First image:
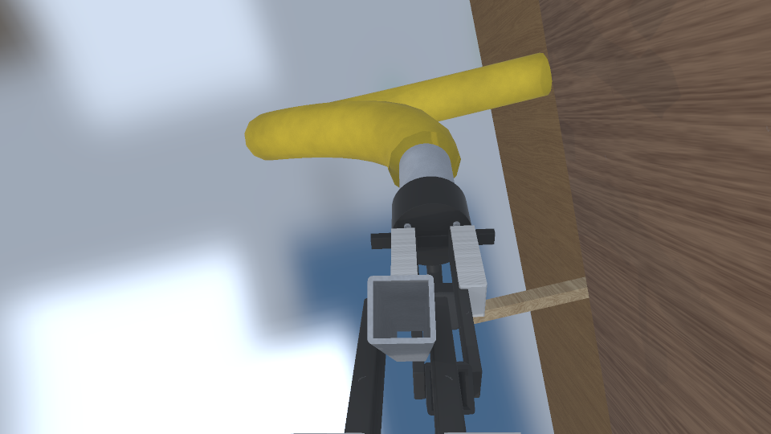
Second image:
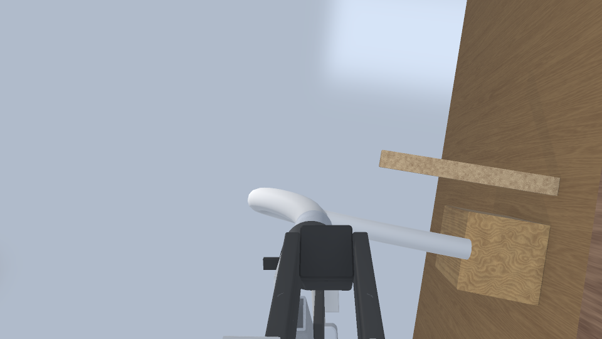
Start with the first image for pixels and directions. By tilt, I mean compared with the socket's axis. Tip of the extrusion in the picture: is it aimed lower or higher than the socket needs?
lower

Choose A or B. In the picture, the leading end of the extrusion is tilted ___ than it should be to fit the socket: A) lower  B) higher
A

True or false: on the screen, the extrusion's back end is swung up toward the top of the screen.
True

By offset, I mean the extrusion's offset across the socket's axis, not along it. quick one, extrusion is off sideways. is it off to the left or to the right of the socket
to the left

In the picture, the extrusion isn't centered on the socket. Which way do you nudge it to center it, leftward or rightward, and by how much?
Rightward, 18 mm

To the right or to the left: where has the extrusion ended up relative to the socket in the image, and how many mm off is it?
To the left, 18 mm

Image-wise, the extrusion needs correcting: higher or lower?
Lower

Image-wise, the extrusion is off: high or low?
High
